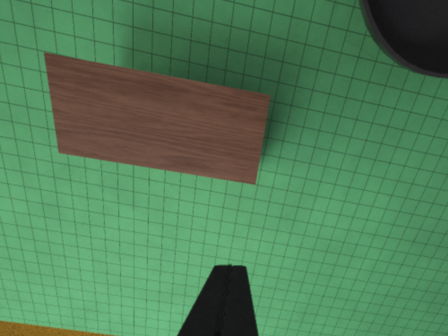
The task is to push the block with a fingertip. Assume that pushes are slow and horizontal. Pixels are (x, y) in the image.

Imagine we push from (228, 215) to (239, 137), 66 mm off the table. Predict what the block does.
It slides, and turns counterclockwise by about 20° (seen from above).

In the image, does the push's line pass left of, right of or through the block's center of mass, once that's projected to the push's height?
Right of it
